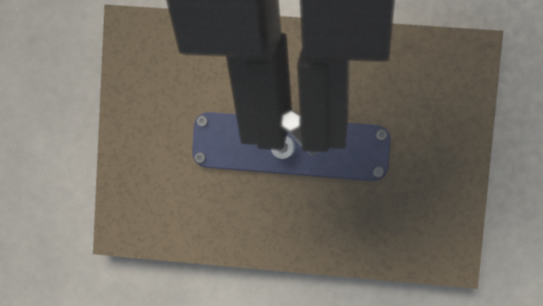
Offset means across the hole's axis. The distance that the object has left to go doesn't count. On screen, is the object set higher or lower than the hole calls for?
lower
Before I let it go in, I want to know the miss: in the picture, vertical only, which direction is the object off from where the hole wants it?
Down
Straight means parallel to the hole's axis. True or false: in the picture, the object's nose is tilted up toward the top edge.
False
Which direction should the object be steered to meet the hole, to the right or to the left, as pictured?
It should be steered to the left.
